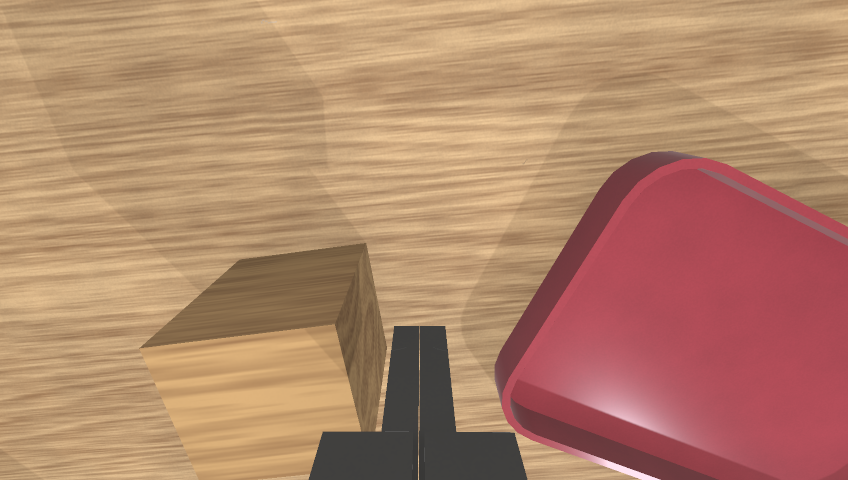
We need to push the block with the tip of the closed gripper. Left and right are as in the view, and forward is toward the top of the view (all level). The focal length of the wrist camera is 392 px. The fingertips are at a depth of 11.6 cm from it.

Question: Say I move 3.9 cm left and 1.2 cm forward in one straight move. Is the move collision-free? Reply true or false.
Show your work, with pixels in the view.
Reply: Path of the gripper's tip: (419, 357) to (283, 323)
Height above the table: 4.2 cm to 4.2 cm
After 1.0 cm, a finger hits the block at (355, 417).
Answer: false
